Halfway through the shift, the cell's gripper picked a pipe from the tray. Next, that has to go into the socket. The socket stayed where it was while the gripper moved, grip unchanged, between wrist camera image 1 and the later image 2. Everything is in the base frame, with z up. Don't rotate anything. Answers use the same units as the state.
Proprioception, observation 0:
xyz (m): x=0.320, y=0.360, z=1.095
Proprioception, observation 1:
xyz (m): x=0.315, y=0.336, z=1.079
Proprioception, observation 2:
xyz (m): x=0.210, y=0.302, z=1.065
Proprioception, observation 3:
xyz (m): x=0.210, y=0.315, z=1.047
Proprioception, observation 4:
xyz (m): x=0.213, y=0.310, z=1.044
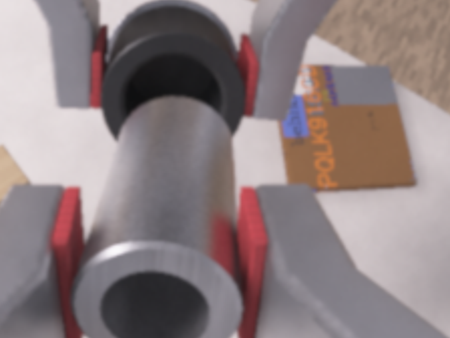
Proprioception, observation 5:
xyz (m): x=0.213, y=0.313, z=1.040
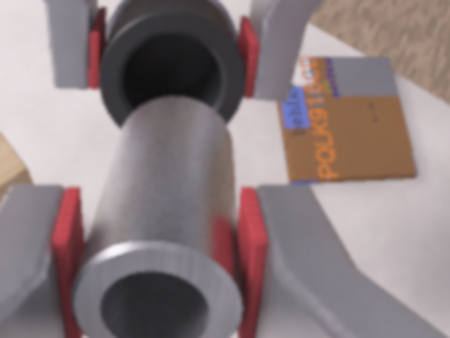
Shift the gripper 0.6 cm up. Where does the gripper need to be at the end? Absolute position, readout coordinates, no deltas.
x=0.213, y=0.313, z=1.046
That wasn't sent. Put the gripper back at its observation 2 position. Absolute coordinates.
x=0.210, y=0.302, z=1.065
